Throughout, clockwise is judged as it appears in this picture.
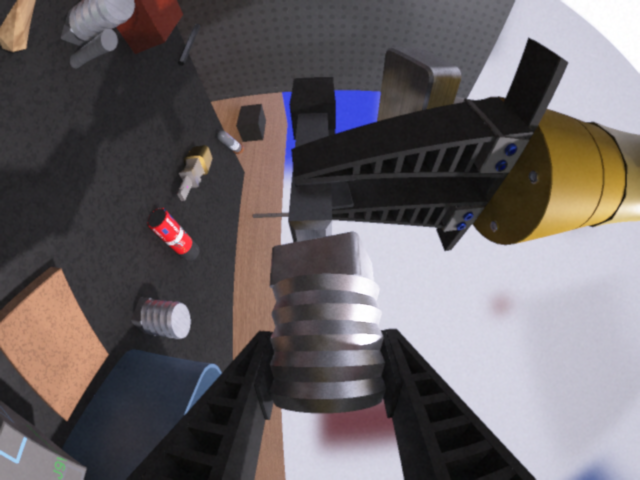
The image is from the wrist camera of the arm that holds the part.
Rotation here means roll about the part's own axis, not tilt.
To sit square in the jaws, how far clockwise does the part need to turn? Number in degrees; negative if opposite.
18
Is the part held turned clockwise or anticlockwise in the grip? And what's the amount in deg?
Anticlockwise, 18°
